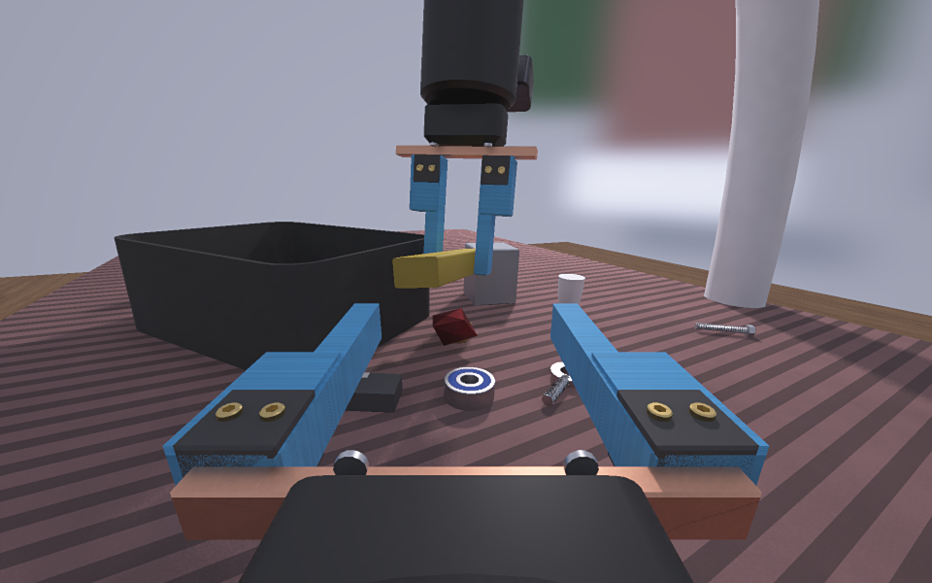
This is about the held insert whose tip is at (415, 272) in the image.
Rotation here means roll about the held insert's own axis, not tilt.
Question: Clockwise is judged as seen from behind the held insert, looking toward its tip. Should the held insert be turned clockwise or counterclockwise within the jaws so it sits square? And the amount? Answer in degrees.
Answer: counterclockwise, 7°
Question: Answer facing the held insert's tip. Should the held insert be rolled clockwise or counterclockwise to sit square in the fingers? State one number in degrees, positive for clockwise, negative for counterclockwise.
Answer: 7
